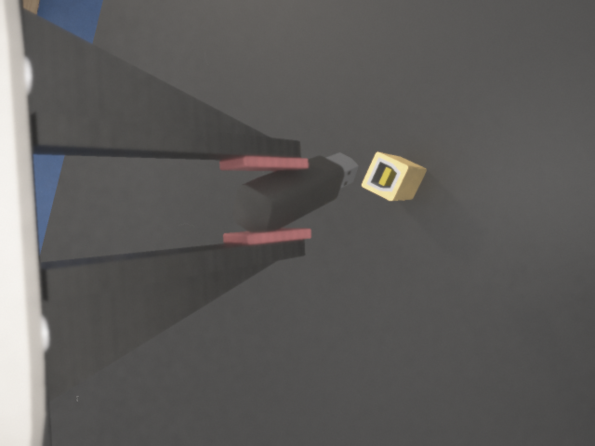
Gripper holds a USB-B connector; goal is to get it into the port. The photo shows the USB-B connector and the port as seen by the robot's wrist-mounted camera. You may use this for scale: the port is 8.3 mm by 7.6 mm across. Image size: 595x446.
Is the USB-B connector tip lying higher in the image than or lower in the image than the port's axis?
Higher
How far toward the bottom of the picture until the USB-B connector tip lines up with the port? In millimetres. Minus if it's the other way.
+1.4
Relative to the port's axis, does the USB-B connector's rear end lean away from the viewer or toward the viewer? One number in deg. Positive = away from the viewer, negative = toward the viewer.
+5
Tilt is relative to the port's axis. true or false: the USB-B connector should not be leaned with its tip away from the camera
false
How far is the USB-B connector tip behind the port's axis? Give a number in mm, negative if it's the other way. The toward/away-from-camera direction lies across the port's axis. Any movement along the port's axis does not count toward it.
+3.1
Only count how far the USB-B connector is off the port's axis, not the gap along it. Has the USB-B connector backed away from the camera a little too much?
Yes
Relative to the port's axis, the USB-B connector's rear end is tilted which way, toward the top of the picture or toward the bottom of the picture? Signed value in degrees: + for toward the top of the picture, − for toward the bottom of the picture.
-15
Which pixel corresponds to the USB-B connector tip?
(346, 168)
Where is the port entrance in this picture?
(384, 176)
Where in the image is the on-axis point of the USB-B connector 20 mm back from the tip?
(311, 184)
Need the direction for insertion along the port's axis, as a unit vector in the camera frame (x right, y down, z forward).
[0.48, -0.06, 0.88]
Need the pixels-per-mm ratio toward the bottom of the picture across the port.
2.8
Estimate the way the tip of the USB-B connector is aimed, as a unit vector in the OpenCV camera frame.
[0.55, -0.30, 0.78]
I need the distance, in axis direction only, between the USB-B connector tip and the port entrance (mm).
28.0
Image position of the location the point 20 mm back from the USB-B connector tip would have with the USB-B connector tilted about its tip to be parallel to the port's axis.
(317, 166)
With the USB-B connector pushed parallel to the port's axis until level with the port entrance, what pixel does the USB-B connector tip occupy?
(376, 171)
